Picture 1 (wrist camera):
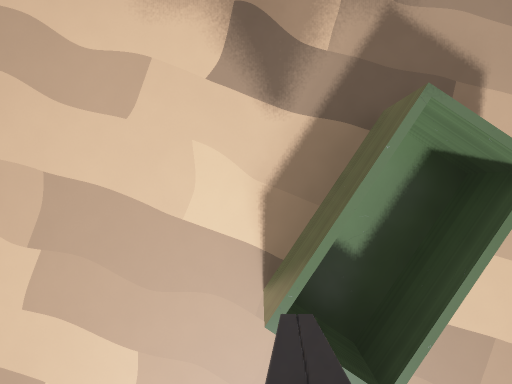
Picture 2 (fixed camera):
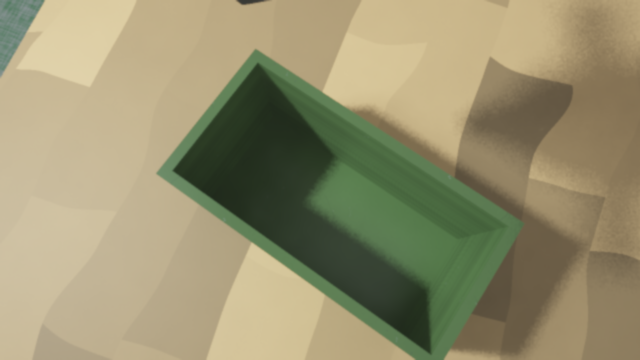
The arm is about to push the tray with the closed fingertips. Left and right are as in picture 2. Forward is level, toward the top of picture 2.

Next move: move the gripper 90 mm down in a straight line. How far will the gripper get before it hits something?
About 44 mm
